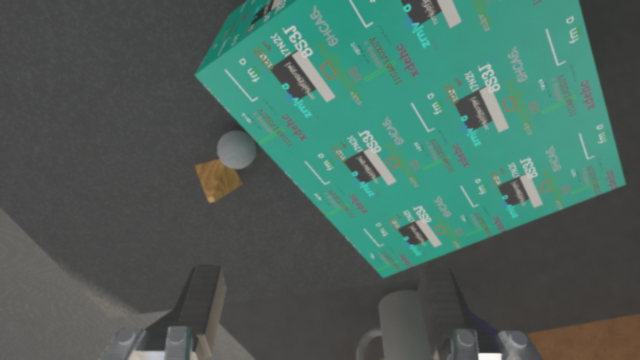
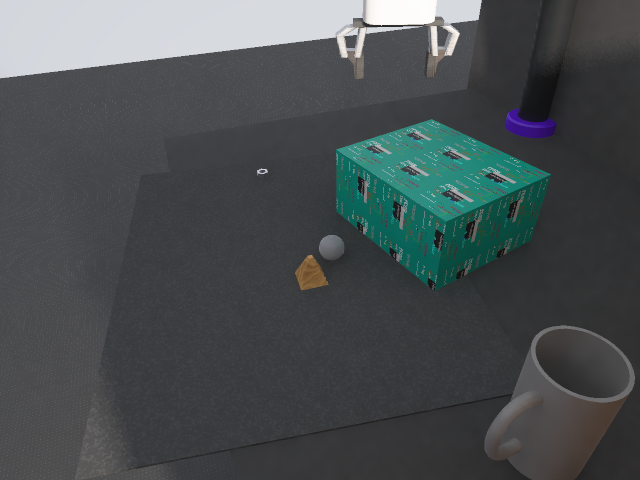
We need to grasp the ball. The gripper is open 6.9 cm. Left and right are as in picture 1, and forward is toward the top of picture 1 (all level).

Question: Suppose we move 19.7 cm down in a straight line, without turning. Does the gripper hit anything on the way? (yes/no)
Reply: yes
